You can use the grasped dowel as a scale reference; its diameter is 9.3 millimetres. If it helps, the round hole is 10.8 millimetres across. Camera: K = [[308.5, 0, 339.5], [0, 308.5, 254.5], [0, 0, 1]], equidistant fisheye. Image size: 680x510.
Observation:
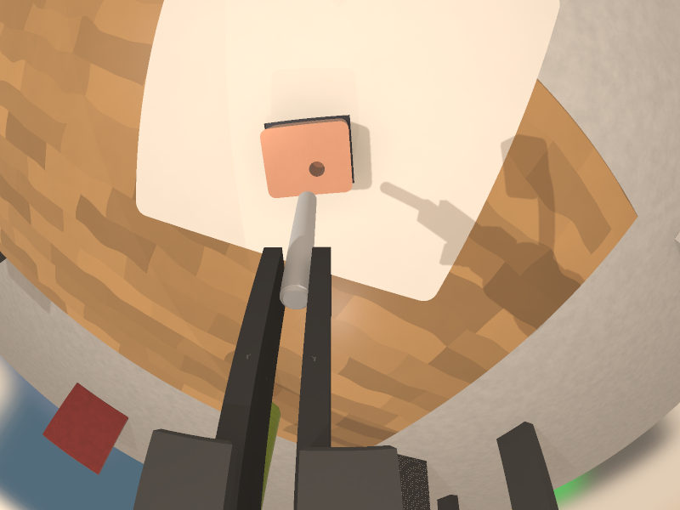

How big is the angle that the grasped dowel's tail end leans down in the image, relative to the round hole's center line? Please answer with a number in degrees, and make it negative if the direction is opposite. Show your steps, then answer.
Tip at (307, 199)
50 mm back along its center line: (300, 251)
If it were straight, that would be at (293, 244)
The difference has a component of 7.2 px down in the image
At about 2.53 px/mm, that's 7.2 / 2.53 = 2.8 mm
Its tail end leans asin(2.8 / 50) = 3° that way, so its tip points up in the image
So: 3

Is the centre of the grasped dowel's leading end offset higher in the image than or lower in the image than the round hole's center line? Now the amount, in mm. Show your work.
Tip at (307, 199), round hole at (316, 169)
Gap along the axis ≈ 61.9 mm
Pushed straight in, it lands at (316, 170)
Its miss has a component of 1.7 px down in the image
Scale that way ≈ 1.41 px/mm
Offset = 1.7 / 1.41 = 1.2 mm
So: lower, 1.2 mm

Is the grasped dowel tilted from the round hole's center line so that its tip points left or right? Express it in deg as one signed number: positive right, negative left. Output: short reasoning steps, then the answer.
Tip at (307, 199)
50 mm back along its center line: (300, 251)
If it were straight, that would be at (293, 244)
The difference has a component of 6.3 px right
At about 2.81 px/mm, that's 6.3 / 2.81 = 2.2 mm
Its tail end leans asin(2.2 / 50) = 3° that way, so its tip points left
So: -3
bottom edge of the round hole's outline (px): (317, 176)
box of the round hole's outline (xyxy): [309, 161, 324, 176]
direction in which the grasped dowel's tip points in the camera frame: [-0.05, -0.53, 0.85]
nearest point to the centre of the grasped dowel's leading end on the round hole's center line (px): (308, 196)
